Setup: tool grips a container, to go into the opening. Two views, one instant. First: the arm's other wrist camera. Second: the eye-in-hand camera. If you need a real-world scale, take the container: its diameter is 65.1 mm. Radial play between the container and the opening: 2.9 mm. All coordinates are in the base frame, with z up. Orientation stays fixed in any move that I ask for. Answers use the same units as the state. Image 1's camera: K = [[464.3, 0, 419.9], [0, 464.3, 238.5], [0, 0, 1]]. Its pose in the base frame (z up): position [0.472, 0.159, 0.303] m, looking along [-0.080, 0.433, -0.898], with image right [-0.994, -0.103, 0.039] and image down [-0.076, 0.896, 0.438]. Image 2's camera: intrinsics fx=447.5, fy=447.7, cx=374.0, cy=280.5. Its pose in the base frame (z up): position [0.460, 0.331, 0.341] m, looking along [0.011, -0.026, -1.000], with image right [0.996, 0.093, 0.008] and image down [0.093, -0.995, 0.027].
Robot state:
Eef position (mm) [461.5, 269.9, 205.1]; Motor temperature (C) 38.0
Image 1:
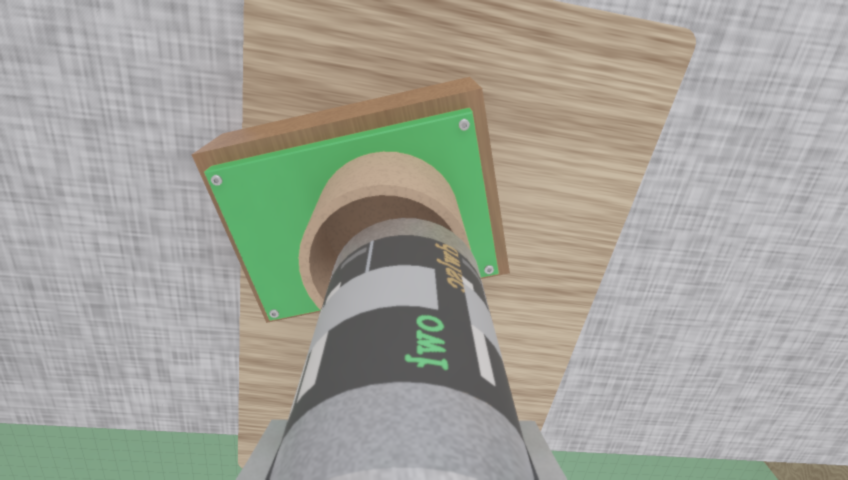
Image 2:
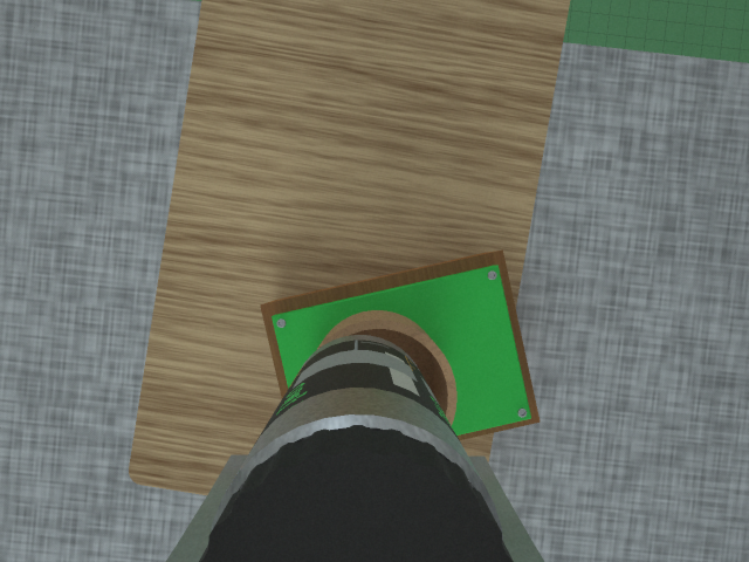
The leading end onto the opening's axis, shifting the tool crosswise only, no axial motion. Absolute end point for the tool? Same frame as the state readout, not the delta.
[471.0, 268.8, 205.1]

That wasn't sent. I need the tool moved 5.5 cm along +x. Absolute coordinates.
[516.5, 269.9, 205.1]

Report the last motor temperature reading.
38.0 C
